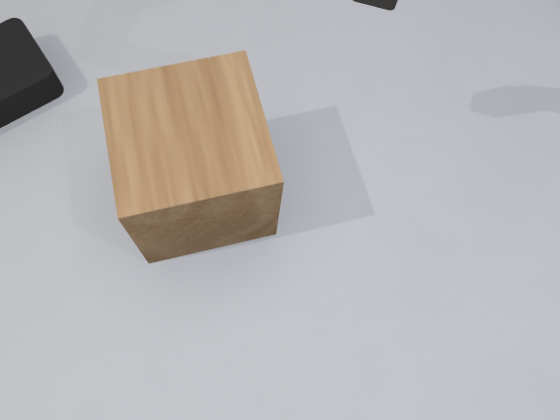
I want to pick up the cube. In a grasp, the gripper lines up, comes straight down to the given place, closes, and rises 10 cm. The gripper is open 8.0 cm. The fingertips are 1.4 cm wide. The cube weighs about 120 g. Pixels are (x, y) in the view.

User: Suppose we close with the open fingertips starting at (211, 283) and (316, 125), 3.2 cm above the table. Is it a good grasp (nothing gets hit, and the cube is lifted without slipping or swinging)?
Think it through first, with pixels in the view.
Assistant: Way in: clear.
The fingers overlap it by 2.6 cm from their tips.
They meet a corner or a slope.
That's too steep for friction to hold.
Answer: No
